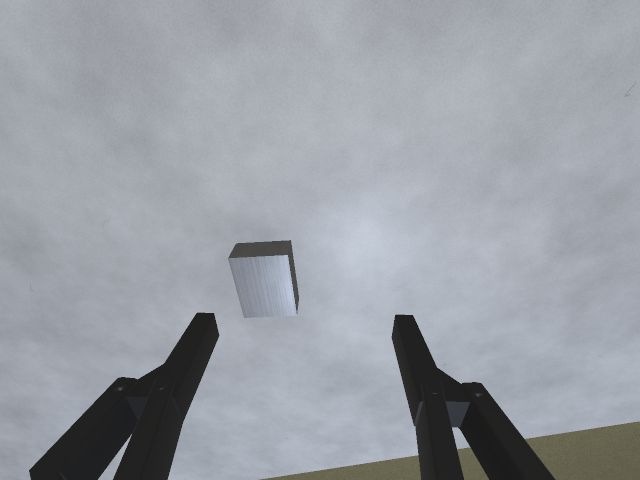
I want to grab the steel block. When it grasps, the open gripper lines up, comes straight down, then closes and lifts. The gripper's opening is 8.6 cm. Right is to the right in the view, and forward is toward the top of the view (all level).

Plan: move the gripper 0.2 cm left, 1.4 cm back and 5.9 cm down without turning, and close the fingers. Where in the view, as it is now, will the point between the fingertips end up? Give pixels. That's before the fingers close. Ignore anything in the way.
(307, 277)

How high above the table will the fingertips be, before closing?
0.6 cm

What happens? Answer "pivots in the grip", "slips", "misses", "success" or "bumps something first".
bumps something first
